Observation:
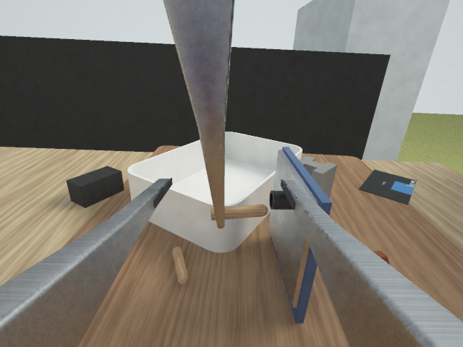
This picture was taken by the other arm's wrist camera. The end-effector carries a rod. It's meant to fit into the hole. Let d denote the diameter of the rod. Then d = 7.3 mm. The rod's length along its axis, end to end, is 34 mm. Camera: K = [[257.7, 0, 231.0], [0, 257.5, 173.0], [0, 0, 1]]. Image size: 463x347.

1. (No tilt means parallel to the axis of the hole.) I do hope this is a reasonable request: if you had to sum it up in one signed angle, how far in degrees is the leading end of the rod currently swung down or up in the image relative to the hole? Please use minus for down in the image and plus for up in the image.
+5°
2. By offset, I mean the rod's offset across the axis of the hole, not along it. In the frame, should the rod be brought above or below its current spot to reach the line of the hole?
Above
